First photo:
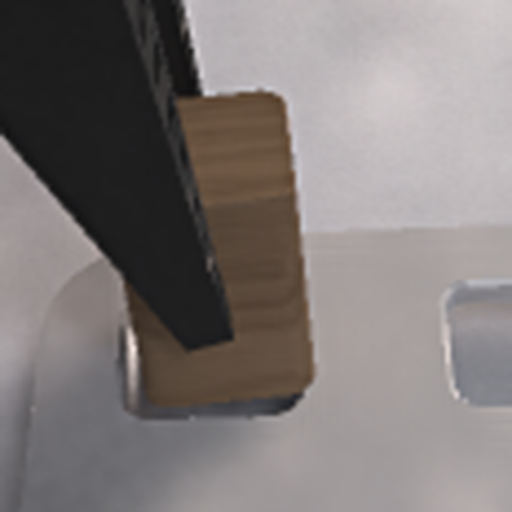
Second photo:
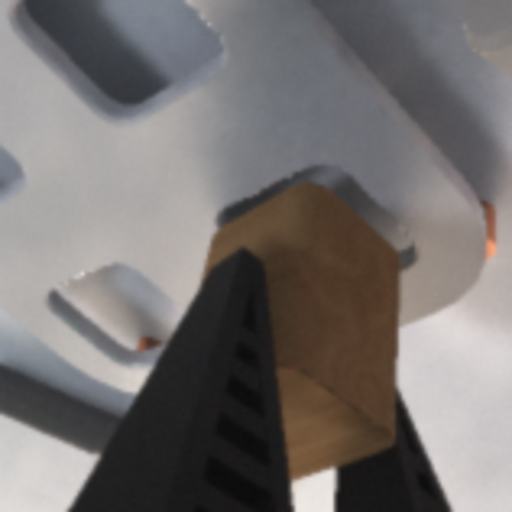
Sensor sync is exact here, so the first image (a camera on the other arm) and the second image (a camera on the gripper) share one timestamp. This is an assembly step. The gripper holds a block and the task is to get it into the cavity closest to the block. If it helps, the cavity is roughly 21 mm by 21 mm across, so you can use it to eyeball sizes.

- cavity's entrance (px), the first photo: (210, 351)
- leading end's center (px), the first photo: (227, 344)
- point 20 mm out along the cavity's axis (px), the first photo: (199, 224)
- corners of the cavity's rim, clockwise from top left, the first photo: (127, 296), (296, 289), (300, 411), (119, 417)
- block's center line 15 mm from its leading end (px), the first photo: (213, 249)
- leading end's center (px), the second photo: (306, 250)
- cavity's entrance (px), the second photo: (317, 239)
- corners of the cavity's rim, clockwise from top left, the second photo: (209, 218), (330, 159), (425, 257), (305, 306)
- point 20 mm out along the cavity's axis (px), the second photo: (293, 357)
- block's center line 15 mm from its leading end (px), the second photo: (294, 336)
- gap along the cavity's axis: 1 mm
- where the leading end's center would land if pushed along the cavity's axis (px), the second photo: (307, 246)
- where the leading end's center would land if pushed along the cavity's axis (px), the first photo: (228, 349)
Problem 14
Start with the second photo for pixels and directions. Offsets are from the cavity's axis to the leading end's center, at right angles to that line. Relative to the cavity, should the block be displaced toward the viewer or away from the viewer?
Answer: Toward the viewer
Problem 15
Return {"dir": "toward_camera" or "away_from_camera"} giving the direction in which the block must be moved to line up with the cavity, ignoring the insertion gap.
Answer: {"dir": "toward_camera"}
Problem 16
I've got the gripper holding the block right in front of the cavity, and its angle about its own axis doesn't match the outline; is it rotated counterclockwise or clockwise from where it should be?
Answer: It's rotated 2.8° counterclockwise from where it should be.
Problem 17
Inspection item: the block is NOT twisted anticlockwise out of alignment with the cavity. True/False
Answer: False
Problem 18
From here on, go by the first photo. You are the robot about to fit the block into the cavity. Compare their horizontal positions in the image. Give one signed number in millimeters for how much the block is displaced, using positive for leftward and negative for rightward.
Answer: -2 mm
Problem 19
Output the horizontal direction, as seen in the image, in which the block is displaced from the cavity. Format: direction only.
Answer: right
